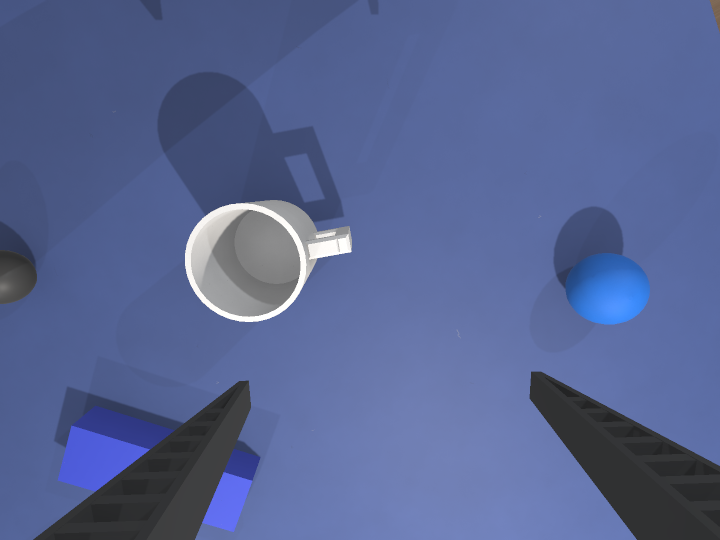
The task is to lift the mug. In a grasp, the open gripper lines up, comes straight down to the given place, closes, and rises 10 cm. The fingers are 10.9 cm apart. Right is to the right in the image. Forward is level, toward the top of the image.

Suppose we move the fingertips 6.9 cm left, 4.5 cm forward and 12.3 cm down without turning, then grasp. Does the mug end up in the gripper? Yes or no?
Yes

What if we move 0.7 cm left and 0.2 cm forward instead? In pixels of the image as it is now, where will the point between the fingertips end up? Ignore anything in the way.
(371, 385)

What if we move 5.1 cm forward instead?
(392, 259)

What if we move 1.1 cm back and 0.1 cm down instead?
(389, 414)

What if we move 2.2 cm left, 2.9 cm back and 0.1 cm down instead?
(335, 454)
